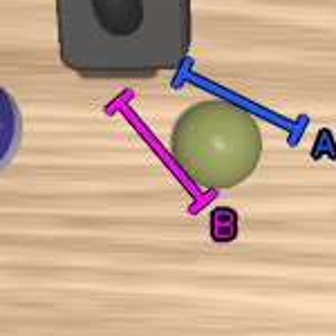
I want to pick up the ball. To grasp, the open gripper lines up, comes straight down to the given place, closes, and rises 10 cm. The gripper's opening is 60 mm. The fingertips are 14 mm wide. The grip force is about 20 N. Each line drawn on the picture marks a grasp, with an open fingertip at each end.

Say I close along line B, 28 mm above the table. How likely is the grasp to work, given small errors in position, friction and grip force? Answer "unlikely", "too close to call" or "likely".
unlikely
